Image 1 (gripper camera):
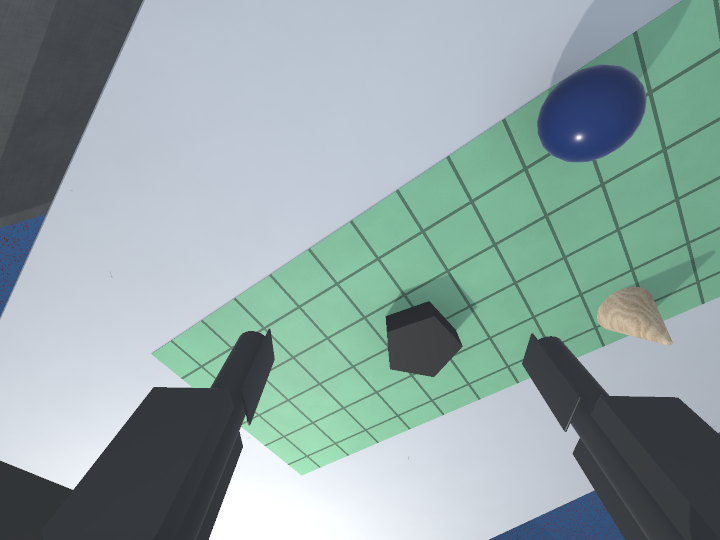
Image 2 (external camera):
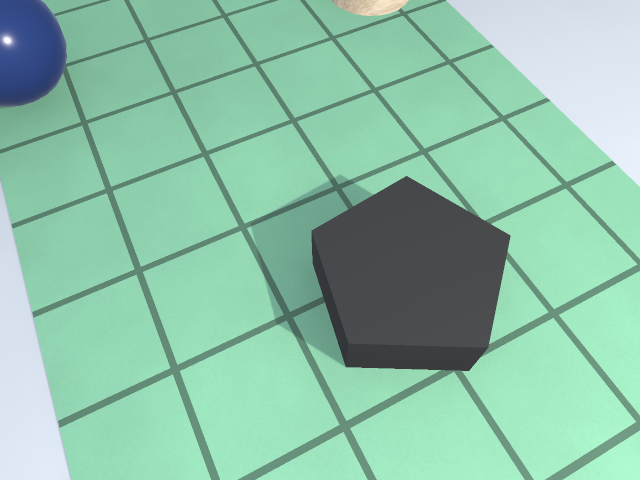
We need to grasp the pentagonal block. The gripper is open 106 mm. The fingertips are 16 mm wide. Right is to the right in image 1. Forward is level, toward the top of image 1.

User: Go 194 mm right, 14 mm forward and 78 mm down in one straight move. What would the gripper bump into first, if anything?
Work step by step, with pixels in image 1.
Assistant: Path of the gripper's tip: [399, 346] to [705, 248]
Height above the table: 117 mm to 39 mm
Nothing is in the way.
Answer: Nothing
